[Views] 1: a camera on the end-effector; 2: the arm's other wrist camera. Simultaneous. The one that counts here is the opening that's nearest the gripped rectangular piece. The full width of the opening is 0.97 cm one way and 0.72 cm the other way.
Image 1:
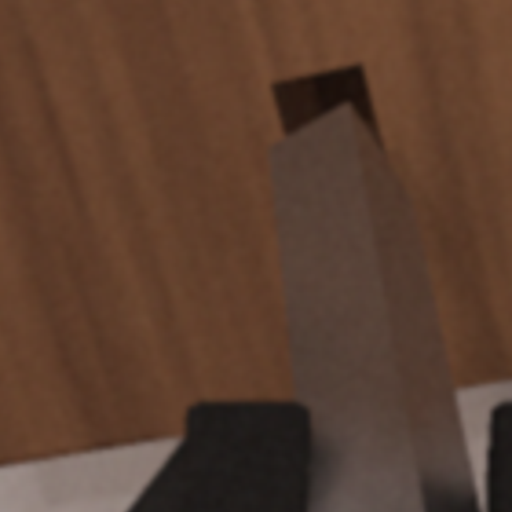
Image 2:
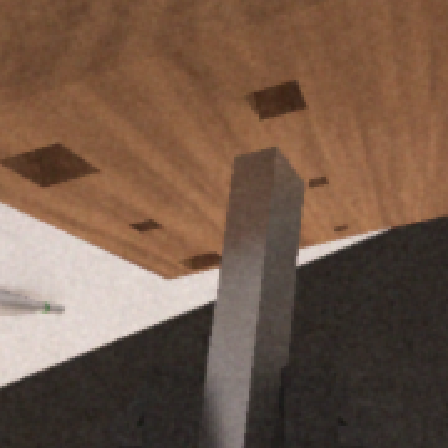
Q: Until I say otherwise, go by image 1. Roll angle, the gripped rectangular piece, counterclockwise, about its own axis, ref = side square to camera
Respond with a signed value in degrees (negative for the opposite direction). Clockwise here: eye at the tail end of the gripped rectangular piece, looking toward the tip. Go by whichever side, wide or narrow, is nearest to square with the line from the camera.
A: 22
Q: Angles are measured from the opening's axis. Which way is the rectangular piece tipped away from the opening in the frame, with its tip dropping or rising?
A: rising
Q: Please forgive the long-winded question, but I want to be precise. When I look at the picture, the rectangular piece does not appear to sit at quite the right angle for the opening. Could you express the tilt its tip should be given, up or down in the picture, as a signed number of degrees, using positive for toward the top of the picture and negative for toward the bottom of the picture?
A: -15°
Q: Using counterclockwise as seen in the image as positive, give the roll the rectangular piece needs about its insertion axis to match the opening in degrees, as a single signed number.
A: -14
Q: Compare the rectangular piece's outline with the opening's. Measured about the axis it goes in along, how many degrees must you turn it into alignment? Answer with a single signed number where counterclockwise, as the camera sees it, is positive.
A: -14 degrees
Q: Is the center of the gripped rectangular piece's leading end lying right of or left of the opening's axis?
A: right
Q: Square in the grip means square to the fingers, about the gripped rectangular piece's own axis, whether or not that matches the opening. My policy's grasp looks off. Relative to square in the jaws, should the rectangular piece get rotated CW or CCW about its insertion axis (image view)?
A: CW
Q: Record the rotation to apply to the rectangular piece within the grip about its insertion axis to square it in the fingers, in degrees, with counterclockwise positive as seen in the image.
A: -29°
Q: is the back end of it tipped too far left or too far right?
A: right
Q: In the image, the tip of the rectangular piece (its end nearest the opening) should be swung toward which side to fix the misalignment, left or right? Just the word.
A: right
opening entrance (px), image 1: (332, 137)
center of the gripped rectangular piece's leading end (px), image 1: (341, 172)
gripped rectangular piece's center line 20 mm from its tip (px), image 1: (369, 343)
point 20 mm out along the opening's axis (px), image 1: (268, 217)
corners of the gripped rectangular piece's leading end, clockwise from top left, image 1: (268, 147), (348, 101), (412, 197), (334, 240)
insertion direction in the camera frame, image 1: [0.18, -0.45, 0.88]
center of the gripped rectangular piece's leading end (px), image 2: (270, 170)
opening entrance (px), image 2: (276, 101)
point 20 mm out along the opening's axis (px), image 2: (302, 244)
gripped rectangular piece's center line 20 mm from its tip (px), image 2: (255, 304)
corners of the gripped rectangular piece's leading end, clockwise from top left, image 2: (234, 156), (276, 145), (305, 183), (264, 192)
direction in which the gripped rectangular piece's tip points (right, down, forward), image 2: [0.11, -0.95, 0.28]
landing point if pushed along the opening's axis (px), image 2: (258, 104)
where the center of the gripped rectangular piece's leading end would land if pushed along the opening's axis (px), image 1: (366, 139)
